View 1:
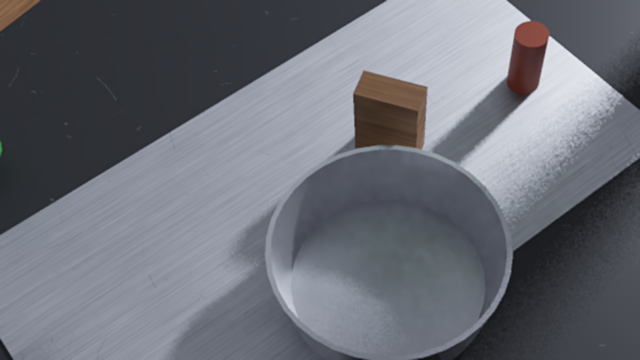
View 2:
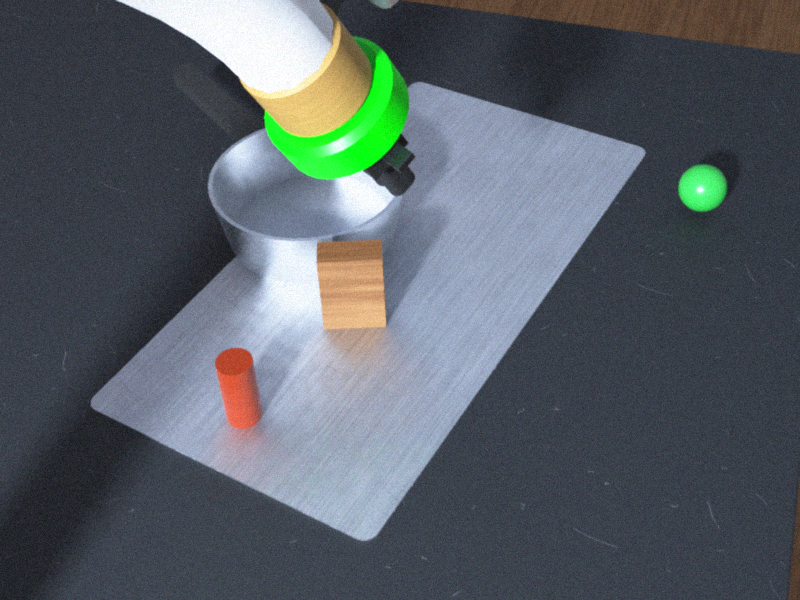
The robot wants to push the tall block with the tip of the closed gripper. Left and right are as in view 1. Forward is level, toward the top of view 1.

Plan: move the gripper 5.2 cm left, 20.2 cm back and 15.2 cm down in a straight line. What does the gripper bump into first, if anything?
The pan
